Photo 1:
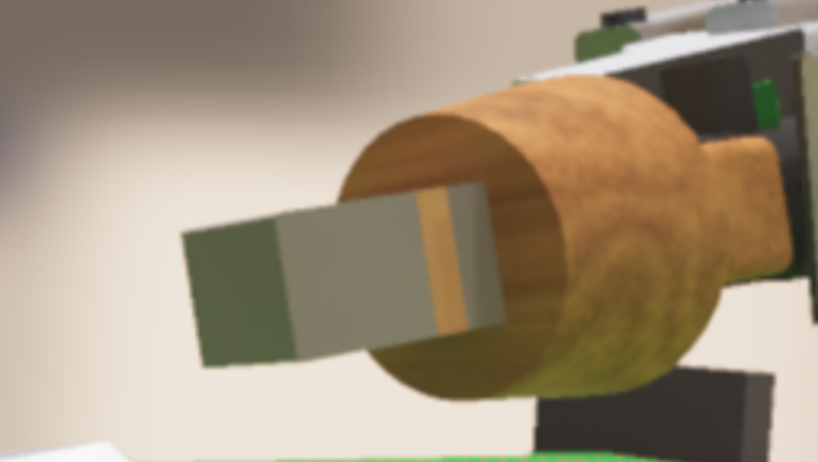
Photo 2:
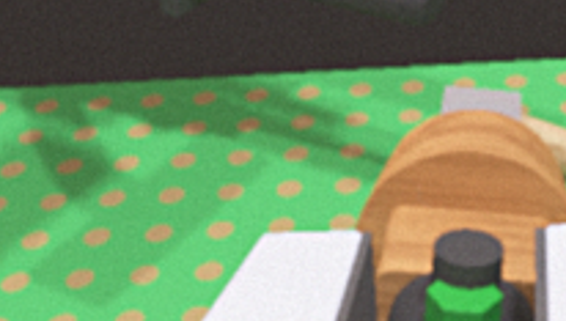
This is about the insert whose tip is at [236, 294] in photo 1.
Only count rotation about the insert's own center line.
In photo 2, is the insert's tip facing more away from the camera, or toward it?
Away

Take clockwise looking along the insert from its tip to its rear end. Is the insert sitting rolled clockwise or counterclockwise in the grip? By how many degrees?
7 degrees counterclockwise
